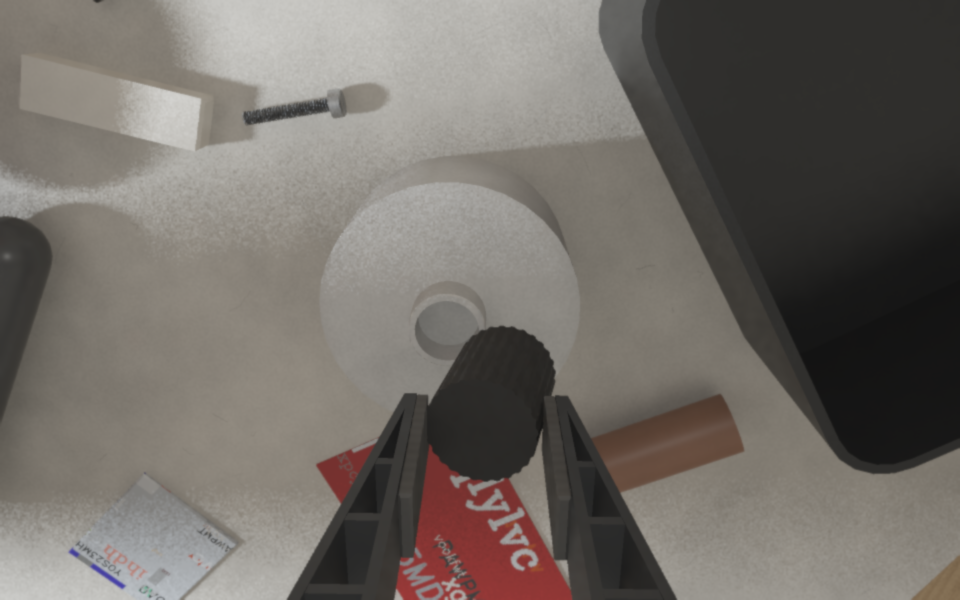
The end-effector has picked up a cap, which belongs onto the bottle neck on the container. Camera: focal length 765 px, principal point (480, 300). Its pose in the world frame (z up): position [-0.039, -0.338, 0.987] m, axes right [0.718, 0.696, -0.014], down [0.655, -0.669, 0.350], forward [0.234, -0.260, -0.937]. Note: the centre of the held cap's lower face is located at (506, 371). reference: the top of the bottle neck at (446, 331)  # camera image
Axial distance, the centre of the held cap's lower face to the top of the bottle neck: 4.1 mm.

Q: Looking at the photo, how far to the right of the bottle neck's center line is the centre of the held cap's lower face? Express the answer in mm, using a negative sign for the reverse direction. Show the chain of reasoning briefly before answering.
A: Leading end at (506, 371), bottle neck at (446, 331)
Gap along the axis ≈ 4.1 mm
Pushed straight on, it lands at (505, 364)
Its miss has a component of 60.4 px to the right
Scale that way ≈ 4.24 px/mm
Offset = 60.4 / 4.24 = 14.2 mm
=> 14.2
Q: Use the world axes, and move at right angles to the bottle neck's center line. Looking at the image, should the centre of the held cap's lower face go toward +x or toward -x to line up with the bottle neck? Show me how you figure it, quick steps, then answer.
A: Move to the right ≈ -14.2 mm, along [0.75, 0.67, 0.00]
Move further from the camera ≈ -7.9 mm, along [0.67, -0.75, 0.00]
x: -14.2 × 0.75 + -7.9 × 0.67 = -15.9 mm
=> -x
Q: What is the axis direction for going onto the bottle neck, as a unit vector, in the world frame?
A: [0.00, 0.00, -1.00]
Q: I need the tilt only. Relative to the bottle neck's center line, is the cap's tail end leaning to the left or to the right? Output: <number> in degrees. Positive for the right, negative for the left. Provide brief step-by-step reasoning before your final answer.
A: Leading end at (506, 371)
20 mm back along its center line: (488, 412)
If it were straight, that would be at (507, 413)
The difference has a component of 19.3 px to the left
At about 4.8 px/mm, that's 19.3 / 4.8 = 4.0 mm
Its tail end leans asin(4.0 / 20) = 12° that way, so its leading end points to the right
=> -12
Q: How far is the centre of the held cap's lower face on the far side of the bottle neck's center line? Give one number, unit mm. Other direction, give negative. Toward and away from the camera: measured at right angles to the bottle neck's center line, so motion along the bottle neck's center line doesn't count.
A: 7.9
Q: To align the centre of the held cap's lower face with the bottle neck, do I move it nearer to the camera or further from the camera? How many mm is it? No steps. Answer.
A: 7.9 mm nearer
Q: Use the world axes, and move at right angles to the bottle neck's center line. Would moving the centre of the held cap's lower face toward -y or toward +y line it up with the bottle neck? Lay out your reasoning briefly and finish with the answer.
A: Move to the right ≈ -14.2 mm, along [0.75, 0.67, 0.00]
Move further from the camera ≈ -7.9 mm, along [0.67, -0.75, 0.00]
y: -14.2 × 0.67 + -7.9 × -0.75 = -3.6 mm
=> -y
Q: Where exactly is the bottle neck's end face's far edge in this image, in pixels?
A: (445, 366)
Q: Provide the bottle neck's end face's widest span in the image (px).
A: 78
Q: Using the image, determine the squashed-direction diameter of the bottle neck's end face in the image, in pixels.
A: 72
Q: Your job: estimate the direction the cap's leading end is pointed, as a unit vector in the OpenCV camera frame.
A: [0.21, -0.34, 0.92]
